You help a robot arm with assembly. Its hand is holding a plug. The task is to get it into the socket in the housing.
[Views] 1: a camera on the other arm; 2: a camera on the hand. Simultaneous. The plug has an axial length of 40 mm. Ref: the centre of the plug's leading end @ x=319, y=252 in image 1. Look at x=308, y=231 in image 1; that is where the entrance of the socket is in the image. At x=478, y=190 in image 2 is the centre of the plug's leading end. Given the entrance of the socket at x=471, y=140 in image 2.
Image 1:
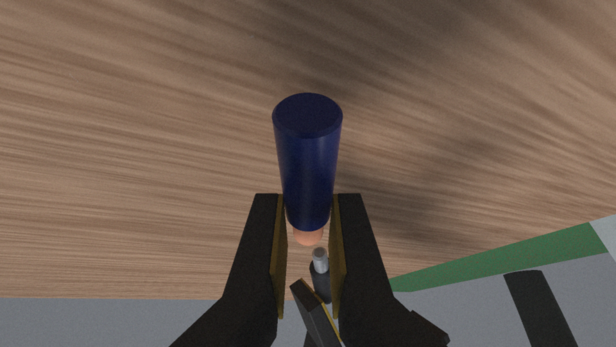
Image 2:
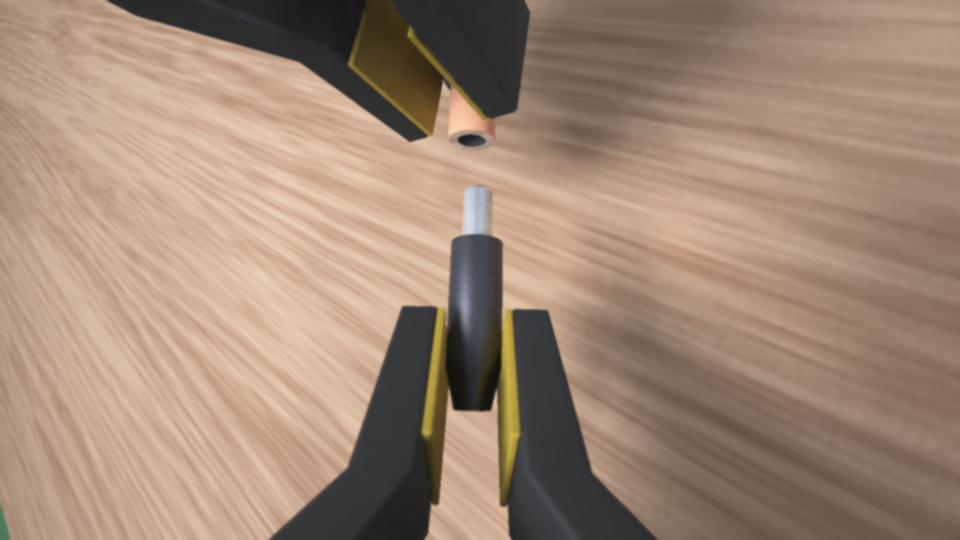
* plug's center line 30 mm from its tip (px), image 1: x=325, y=288
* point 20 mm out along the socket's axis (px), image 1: x=308, y=254
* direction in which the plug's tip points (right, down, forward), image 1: [-0.12, -0.73, -0.68]
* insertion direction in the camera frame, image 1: [0.00, -0.63, -0.78]
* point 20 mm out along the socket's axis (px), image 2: x=467, y=236
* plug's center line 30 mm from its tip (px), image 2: x=474, y=349
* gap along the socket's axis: 12 mm
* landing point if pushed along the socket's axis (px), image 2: x=481, y=131
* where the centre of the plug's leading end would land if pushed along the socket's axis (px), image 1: x=320, y=238
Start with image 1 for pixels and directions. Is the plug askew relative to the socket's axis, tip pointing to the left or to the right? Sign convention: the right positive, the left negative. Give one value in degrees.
-7
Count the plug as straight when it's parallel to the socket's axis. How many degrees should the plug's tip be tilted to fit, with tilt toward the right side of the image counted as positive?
7°
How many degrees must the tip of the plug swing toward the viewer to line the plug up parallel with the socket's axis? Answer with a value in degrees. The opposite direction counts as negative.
+8
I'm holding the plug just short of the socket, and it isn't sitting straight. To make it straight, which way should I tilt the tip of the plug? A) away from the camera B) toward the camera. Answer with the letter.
B
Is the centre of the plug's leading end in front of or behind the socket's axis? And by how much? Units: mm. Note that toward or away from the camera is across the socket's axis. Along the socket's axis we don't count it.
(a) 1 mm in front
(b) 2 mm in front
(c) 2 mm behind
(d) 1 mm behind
b
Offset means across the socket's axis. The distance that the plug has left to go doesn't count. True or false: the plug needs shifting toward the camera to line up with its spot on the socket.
False
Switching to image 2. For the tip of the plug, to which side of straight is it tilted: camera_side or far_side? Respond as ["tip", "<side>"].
["tip", "far_side"]
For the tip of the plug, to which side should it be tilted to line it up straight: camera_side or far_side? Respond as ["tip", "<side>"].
["tip", "camera_side"]
